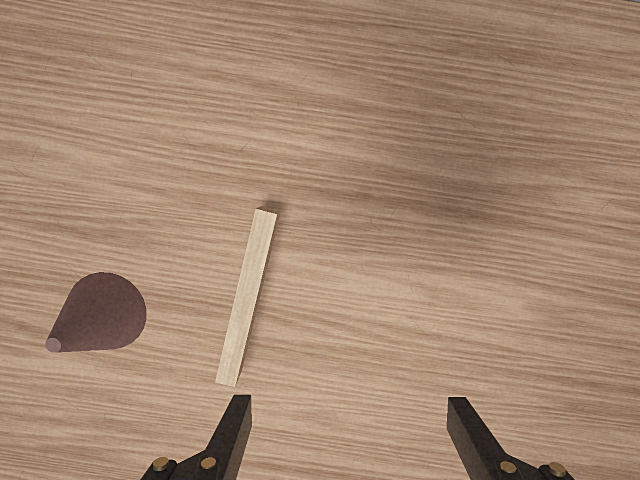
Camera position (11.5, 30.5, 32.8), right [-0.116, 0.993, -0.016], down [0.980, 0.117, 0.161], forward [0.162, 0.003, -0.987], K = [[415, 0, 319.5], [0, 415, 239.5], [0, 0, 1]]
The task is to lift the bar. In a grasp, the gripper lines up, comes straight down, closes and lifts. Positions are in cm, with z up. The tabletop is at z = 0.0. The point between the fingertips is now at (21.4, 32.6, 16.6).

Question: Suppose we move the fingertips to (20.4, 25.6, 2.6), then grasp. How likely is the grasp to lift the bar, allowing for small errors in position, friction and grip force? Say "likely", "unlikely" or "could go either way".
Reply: could go either way

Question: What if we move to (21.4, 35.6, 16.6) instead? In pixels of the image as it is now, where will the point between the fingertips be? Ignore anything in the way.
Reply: (417, 420)

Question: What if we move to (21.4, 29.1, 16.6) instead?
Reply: (267, 402)

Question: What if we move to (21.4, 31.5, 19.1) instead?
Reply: (322, 448)

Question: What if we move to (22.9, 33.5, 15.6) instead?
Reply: (362, 432)

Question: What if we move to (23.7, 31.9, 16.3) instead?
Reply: (326, 454)

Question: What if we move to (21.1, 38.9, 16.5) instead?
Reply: (495, 422)

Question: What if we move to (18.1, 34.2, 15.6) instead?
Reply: (394, 334)

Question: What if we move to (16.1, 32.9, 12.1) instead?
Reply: (363, 268)
